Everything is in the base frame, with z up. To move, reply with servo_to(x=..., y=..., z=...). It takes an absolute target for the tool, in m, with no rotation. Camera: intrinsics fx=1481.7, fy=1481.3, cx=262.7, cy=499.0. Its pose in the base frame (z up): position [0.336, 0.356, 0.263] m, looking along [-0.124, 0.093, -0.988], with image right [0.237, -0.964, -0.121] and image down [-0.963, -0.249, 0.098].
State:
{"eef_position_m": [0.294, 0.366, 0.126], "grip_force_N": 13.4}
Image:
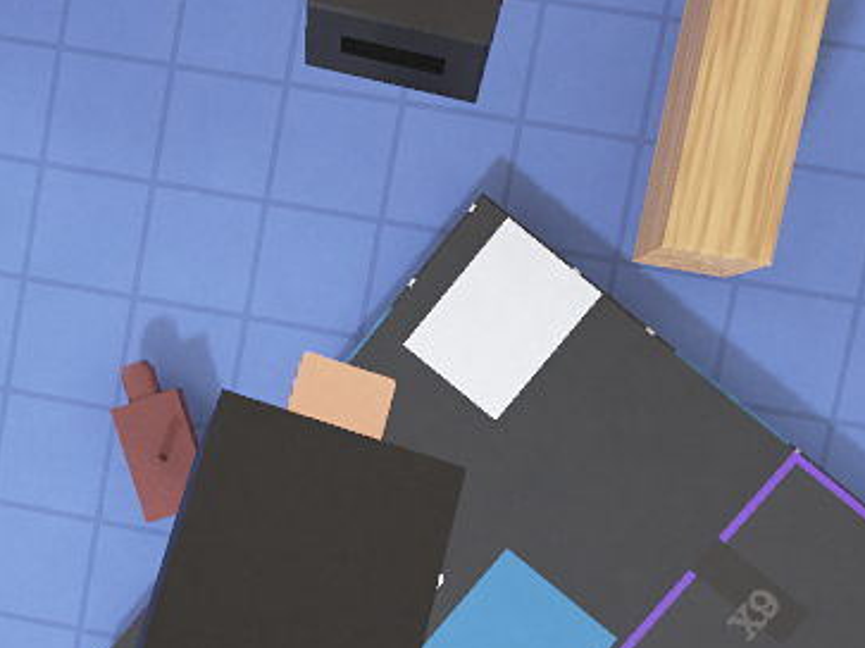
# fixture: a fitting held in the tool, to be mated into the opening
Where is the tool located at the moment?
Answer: [0.294, 0.366, 0.126]
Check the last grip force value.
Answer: 13.4 N
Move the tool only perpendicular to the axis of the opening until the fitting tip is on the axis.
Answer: servo_to(x=0.298, y=0.370, z=0.134)
